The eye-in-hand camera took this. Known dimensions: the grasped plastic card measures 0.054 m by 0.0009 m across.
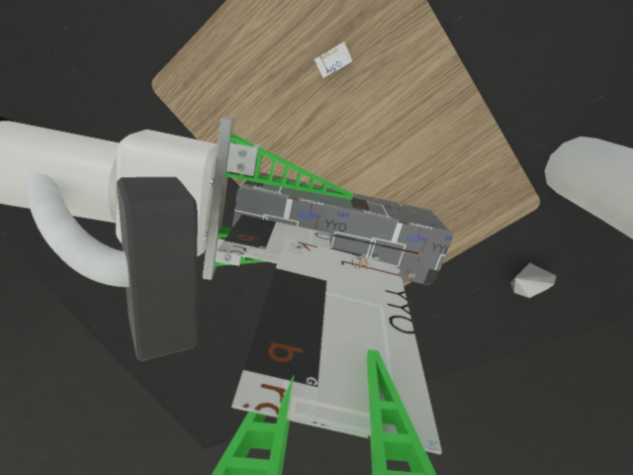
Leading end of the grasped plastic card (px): [342, 252]
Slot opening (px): [376, 244]
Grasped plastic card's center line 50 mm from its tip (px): [340, 328]
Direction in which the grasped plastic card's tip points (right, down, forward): [0.08, -0.48, 0.88]
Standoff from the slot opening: 5.14 cm
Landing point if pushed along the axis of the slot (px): [338, 217]

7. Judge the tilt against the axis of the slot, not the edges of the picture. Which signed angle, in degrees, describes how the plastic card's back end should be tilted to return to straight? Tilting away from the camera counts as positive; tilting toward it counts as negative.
-6°

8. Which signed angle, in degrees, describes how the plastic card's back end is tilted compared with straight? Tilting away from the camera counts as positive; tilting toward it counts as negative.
+6°

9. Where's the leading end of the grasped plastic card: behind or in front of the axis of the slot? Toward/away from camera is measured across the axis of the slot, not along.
In front

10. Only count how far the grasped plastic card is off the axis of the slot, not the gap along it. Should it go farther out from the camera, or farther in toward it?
Farther out from the camera, 23.1 mm.

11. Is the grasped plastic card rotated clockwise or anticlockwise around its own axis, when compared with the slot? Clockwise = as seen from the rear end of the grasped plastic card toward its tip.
Clockwise

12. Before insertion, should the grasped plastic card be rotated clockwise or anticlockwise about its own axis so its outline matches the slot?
Anticlockwise

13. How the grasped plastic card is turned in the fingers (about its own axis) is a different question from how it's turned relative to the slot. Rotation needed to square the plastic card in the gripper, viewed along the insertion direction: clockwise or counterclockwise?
Counterclockwise

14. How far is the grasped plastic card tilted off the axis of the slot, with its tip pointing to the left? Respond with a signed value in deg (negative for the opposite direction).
-5

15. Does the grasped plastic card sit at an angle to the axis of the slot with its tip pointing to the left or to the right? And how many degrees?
Right, 5°

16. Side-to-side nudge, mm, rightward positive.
18.5 mm

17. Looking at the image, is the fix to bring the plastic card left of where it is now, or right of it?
The fix is to bring it right.
